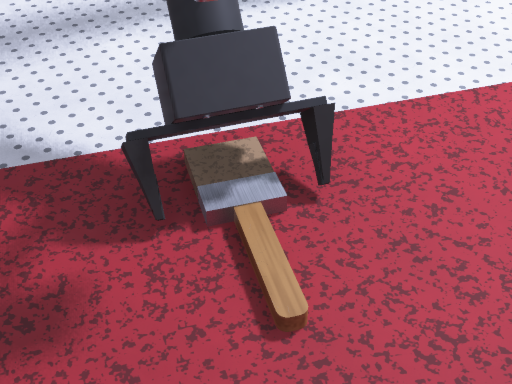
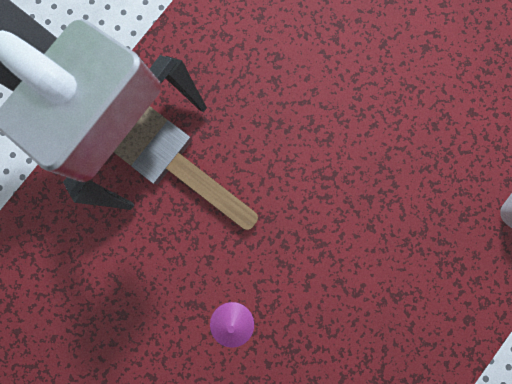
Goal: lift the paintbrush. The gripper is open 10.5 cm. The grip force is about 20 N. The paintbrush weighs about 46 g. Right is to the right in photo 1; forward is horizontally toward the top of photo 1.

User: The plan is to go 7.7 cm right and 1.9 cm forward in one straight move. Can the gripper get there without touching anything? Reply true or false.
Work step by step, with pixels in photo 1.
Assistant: Path of the gripper's tip: (244, 201) to (360, 183)
Height above the table: 1.0 cm to 1.0 cm
After 2.7 cm, a finger hits the paintbrush at (206, 211).
Answer: false
